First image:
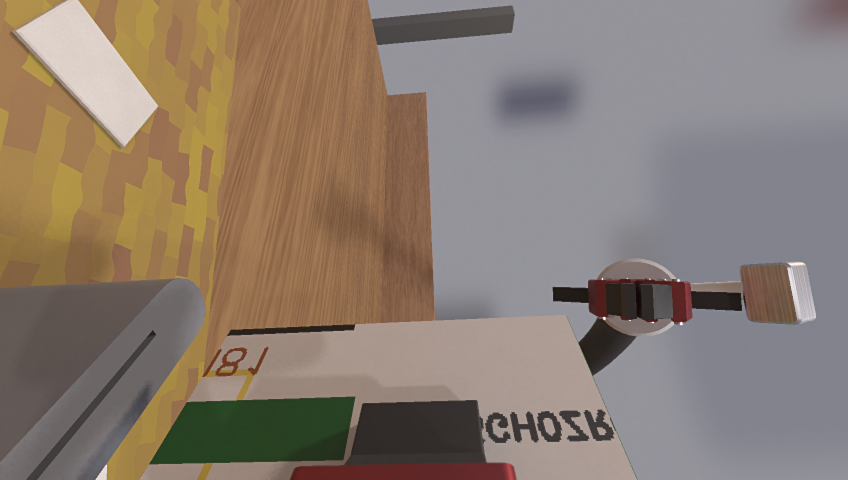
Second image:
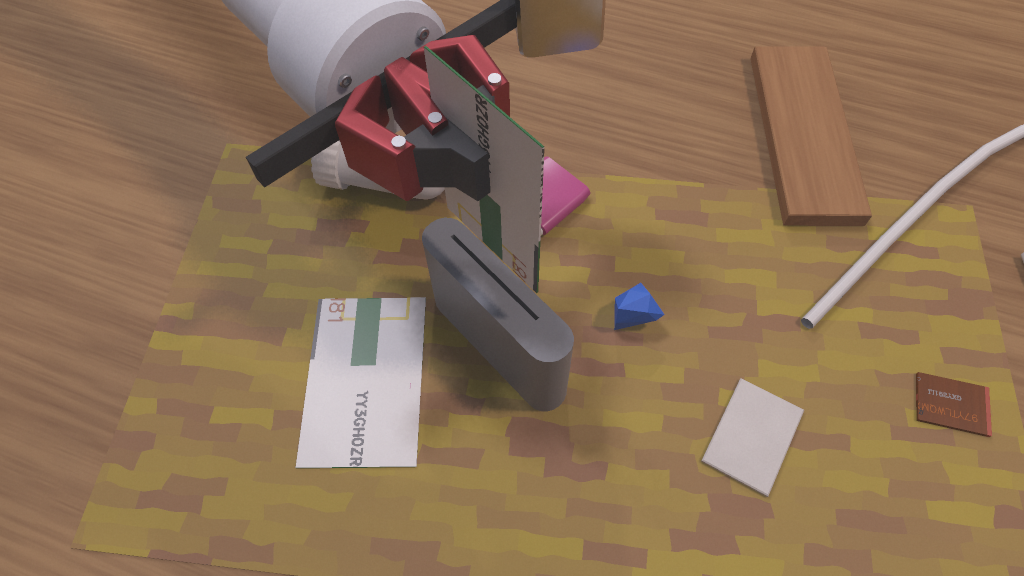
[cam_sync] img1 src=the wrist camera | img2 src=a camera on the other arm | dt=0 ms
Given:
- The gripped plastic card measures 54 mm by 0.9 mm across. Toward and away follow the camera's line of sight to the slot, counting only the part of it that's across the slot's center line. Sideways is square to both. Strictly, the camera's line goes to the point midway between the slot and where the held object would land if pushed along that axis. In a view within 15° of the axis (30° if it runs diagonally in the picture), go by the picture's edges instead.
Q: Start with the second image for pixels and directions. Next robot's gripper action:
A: It's lined up and straight, so guide it straight in.
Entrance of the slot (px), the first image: (64, 440)
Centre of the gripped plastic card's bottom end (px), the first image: (165, 438)
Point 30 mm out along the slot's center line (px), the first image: (207, 436)
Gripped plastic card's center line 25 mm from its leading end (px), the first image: (288, 435)
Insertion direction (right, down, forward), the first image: [-1.00, 0.06, 0.06]
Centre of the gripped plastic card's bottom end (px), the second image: (491, 248)
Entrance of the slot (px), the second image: (493, 275)
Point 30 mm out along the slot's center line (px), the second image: (490, 237)
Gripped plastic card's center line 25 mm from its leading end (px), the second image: (489, 212)
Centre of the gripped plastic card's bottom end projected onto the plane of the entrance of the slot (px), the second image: (493, 275)
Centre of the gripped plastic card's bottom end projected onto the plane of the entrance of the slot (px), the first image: (64, 441)
